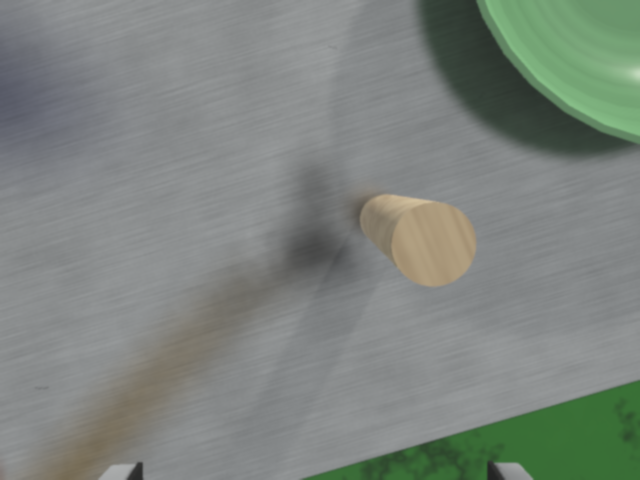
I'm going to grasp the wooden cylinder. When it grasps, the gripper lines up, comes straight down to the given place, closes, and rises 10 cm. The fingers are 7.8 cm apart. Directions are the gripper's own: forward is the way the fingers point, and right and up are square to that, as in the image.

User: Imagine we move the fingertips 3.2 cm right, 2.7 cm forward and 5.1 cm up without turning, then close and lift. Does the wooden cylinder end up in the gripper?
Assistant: No

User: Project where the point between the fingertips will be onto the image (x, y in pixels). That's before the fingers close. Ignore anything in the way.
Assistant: [435, 240]

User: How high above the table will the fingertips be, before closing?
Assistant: 12.0 cm

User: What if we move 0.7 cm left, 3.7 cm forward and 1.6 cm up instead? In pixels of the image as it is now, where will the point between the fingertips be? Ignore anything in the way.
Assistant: [290, 358]
